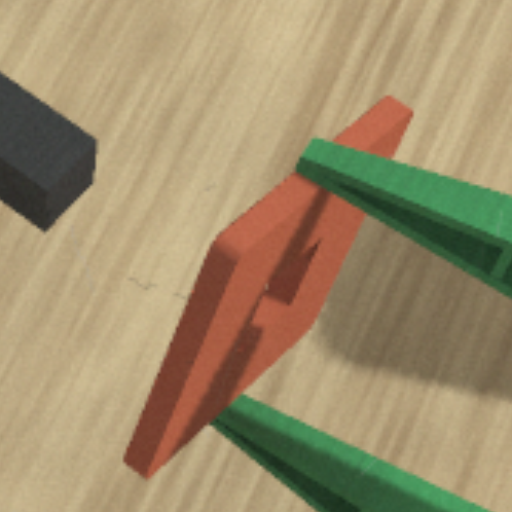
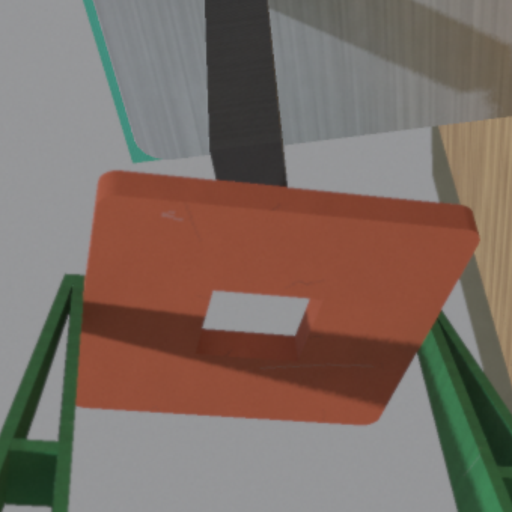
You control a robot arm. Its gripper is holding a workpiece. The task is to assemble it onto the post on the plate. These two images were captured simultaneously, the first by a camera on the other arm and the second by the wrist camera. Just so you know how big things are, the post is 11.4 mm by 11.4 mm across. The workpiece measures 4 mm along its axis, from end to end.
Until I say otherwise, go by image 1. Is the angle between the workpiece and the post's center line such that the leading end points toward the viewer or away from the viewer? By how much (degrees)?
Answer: 0°
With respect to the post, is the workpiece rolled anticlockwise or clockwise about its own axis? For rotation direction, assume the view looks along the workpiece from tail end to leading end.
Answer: Clockwise
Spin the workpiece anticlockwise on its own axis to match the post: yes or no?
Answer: Yes
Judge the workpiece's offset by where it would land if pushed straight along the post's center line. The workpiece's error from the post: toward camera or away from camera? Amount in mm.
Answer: Away from camera, 2.3 mm.
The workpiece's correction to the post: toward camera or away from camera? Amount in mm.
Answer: Toward camera, 2.3 mm.
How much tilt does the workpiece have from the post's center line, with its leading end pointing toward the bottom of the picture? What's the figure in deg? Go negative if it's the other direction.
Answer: 0
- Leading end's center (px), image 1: (255, 278)
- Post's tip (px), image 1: (71, 186)
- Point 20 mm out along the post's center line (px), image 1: (179, 263)
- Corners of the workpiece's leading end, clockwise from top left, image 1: (212, 237), (392, 88), (289, 312), (118, 467)
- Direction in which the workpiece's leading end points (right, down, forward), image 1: [-0.77, -0.57, 0.28]
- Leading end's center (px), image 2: (255, 301)
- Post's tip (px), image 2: (249, 170)
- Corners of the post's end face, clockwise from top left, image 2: (209, 150), (281, 141), (288, 190), (220, 198)
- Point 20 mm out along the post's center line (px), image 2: (256, 267)
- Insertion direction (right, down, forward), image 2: [-0.04, -0.71, 0.70]
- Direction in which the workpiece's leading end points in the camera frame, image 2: [-0.04, -0.72, 0.70]
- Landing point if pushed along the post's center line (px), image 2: (245, 149)
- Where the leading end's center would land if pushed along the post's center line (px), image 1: (92, 164)
